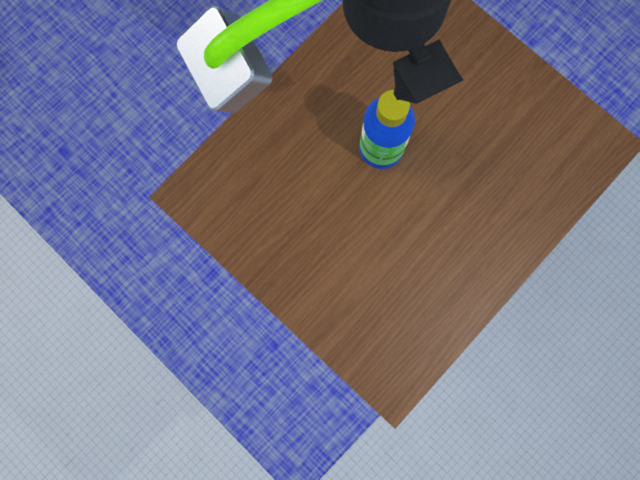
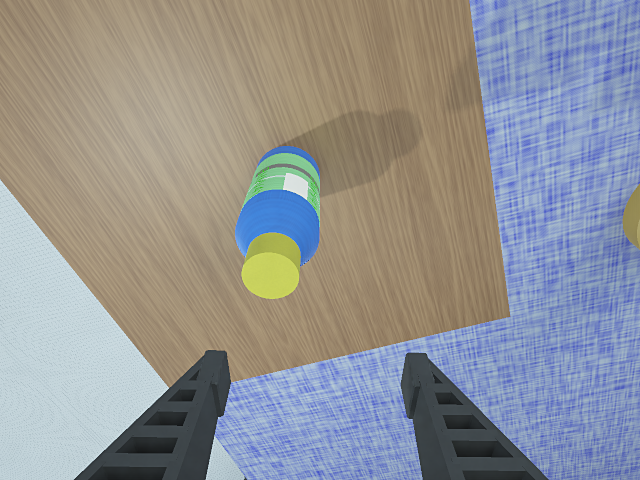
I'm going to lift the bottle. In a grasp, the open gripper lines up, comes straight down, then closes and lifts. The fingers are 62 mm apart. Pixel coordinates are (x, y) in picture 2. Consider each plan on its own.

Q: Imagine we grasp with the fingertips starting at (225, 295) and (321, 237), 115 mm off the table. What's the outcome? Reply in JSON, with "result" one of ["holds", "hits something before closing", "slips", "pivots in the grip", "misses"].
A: {"result": "holds"}

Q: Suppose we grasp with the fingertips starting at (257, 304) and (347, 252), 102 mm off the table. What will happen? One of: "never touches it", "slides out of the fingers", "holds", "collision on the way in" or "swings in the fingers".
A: slides out of the fingers

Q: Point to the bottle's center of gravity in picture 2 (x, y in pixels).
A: (282, 209)

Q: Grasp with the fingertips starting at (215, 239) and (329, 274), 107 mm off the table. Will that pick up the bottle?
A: Yes

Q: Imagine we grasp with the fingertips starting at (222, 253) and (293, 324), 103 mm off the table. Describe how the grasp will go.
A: A finger catches its edge, and pushes it aside.

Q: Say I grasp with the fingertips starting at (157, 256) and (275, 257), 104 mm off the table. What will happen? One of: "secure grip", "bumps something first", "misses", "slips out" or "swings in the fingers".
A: bumps something first

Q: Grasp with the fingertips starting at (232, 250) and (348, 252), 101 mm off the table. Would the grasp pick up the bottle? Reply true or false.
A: true

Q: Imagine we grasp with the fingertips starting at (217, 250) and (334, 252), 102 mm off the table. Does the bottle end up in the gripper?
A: Yes.

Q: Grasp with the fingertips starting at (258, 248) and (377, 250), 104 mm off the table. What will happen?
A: A finger hits the bottle on the way in.

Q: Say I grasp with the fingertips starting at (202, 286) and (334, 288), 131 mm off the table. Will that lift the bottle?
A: No

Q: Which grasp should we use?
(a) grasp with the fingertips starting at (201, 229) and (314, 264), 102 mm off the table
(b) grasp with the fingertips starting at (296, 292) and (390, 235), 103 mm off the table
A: (a)
